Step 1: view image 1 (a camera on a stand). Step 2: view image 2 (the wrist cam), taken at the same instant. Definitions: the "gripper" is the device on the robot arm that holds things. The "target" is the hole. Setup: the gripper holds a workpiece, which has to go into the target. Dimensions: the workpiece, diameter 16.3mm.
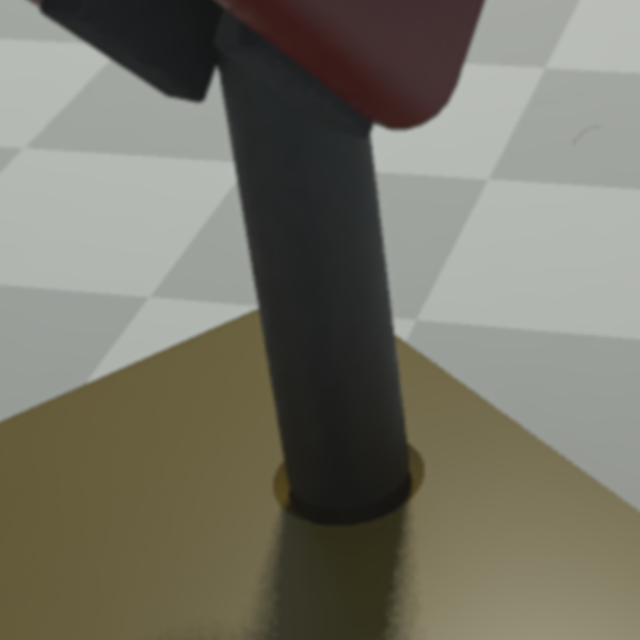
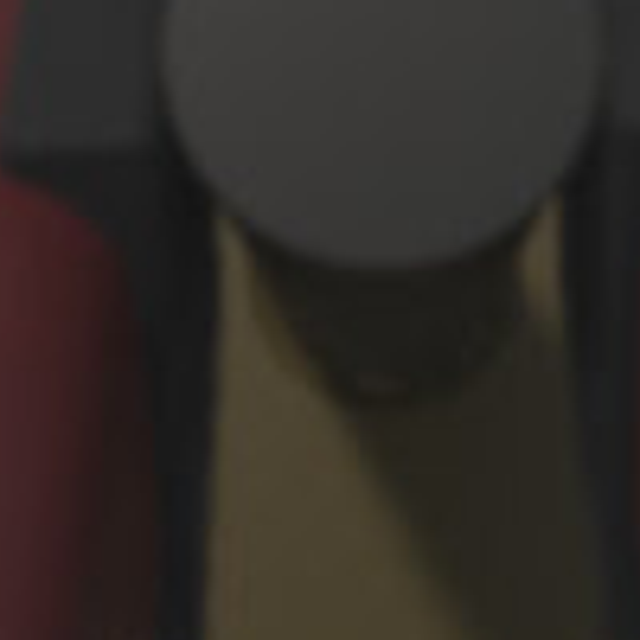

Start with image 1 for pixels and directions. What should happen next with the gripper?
It's lined up and straight, so push it straight in.
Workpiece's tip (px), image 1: (348, 468)
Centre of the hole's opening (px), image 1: (349, 476)
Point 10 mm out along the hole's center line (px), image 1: (340, 415)
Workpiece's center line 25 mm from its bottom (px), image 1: (325, 310)
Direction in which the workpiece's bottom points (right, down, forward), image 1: [0.05, 0.83, 0.56]
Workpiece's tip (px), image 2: (385, 266)
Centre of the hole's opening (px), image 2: (384, 268)
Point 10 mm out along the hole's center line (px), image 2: (383, 254)
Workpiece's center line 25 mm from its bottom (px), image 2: (385, 228)
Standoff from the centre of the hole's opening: 1.4 mm
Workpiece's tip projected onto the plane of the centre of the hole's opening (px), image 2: (385, 268)
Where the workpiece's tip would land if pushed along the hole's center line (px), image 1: (349, 476)
